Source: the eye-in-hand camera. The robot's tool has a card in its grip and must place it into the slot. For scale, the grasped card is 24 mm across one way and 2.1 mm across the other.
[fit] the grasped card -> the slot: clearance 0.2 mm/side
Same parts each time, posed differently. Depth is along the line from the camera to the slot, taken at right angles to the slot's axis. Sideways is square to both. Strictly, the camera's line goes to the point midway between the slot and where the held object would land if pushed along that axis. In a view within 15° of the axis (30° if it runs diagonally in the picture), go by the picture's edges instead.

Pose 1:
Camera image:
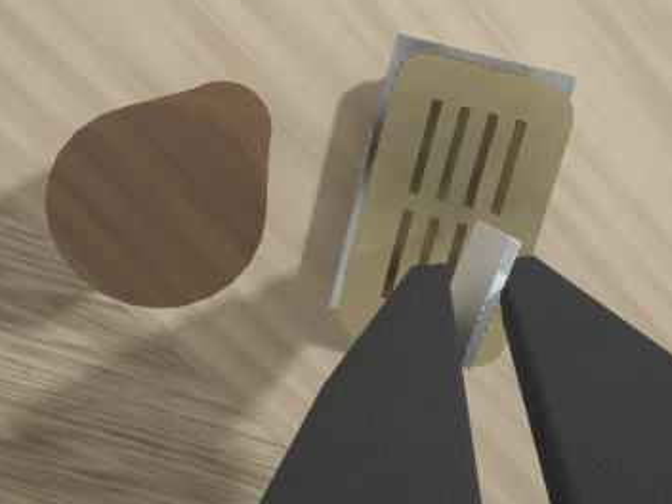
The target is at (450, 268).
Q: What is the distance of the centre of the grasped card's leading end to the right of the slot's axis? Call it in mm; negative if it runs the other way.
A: 2.5
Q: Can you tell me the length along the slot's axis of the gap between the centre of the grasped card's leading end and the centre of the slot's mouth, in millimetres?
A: 11.1

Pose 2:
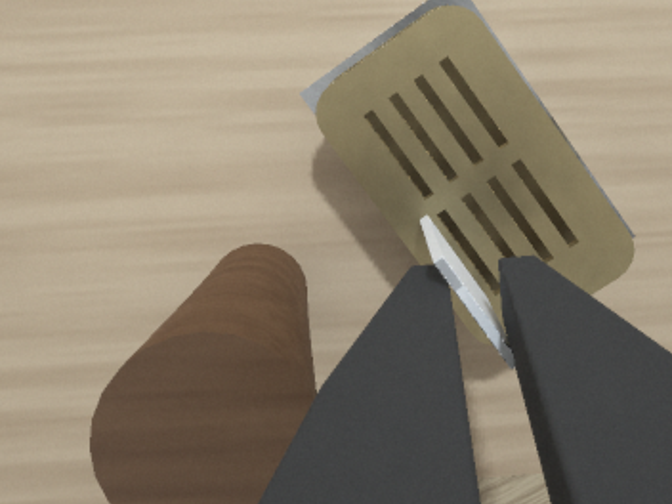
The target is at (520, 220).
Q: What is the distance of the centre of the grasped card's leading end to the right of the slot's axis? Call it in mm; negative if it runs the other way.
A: -17.6
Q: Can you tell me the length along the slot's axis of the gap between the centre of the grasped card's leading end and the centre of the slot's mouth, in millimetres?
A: 1.2

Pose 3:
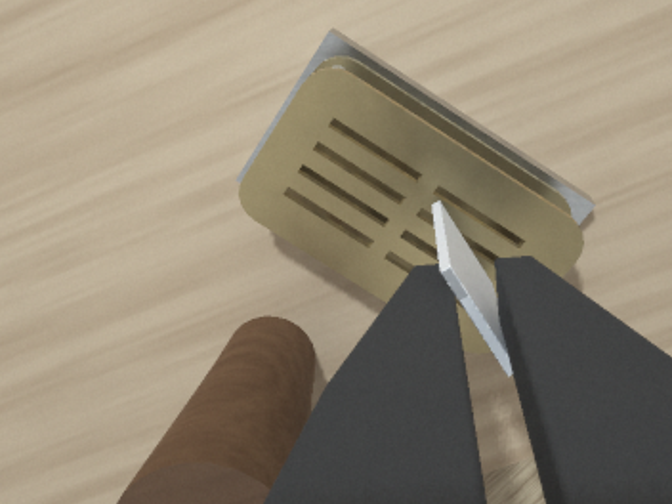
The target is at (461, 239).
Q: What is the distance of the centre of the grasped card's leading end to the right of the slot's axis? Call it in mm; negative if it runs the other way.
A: 0.0
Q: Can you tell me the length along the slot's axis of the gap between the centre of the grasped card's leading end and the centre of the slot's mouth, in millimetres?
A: 2.4

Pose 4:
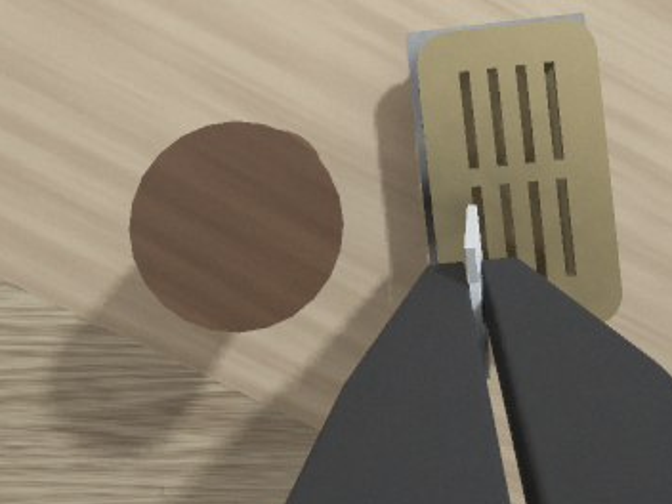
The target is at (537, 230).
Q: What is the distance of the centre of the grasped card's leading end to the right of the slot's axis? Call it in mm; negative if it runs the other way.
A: -15.6
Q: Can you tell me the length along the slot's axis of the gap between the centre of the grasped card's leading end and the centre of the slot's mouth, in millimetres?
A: 9.9

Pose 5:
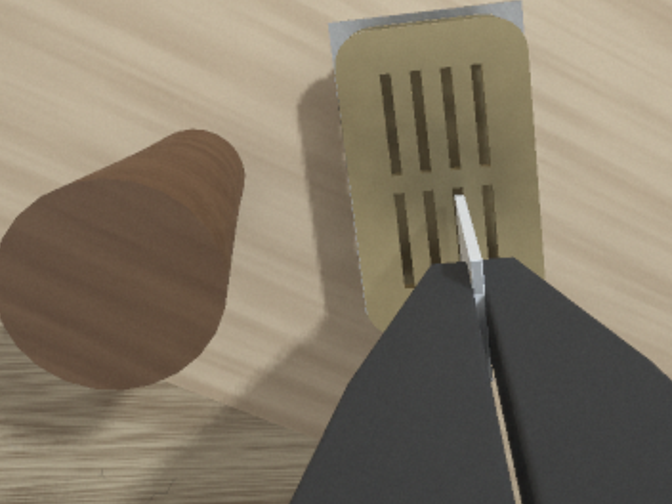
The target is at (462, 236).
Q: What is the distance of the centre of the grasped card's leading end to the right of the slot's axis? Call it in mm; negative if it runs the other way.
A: 0.0
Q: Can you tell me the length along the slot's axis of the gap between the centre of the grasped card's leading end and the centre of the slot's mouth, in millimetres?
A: 4.3

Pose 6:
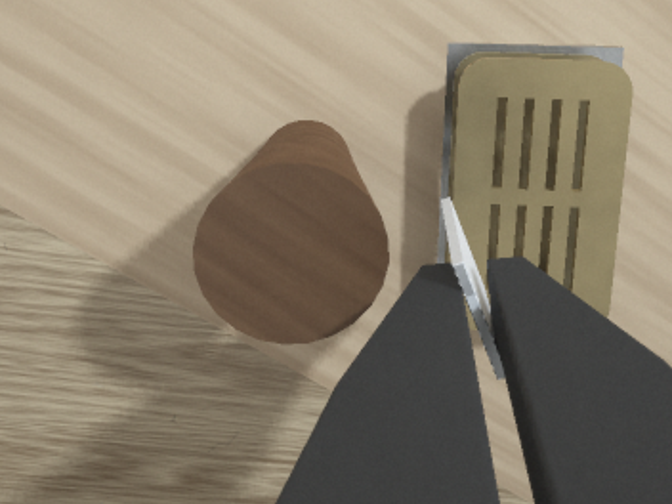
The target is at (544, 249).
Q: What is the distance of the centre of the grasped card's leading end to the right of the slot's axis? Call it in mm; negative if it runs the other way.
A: -18.4
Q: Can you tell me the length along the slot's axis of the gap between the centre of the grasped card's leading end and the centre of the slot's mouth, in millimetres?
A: 20.9

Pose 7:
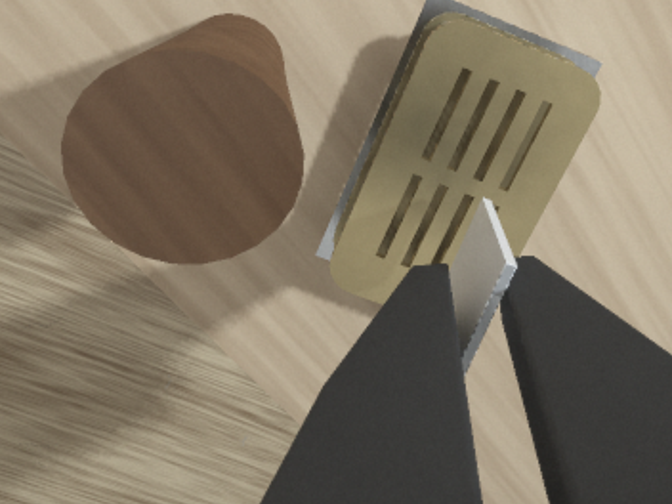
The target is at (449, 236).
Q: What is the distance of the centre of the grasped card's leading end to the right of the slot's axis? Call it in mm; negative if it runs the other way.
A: 3.4
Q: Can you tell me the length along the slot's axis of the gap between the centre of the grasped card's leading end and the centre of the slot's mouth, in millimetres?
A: 10.8
